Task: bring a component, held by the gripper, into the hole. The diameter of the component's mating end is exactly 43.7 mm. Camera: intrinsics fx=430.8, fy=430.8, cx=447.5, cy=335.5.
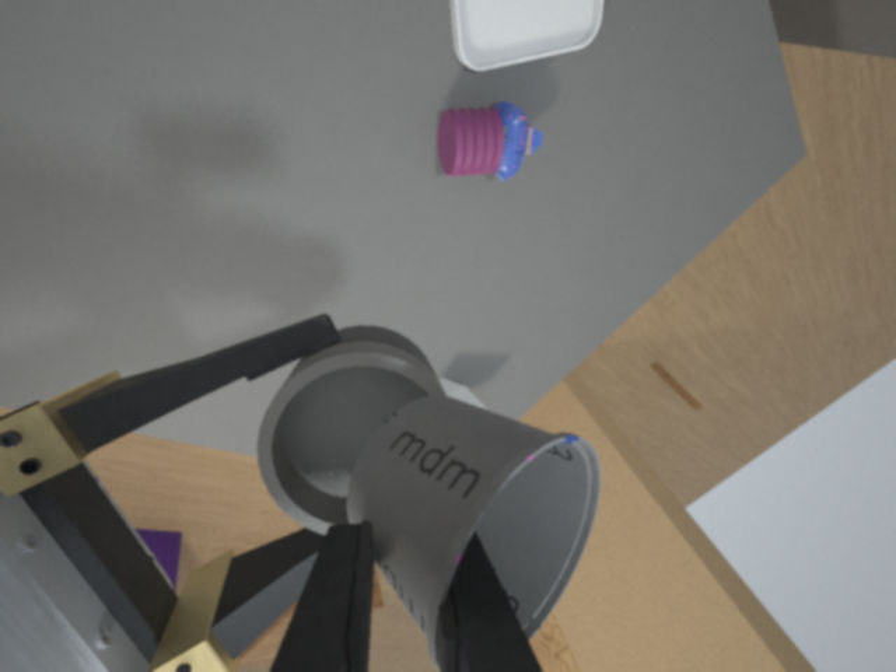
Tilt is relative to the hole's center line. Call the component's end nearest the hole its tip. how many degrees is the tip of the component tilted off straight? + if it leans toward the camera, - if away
+10°
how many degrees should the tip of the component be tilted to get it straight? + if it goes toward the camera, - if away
-10°
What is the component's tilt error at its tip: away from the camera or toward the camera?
The tip is off by 10° toward the camera.
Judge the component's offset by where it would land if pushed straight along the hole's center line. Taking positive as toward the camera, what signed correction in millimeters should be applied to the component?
+2 mm
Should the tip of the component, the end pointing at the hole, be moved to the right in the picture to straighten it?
Yes
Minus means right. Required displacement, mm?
15 mm
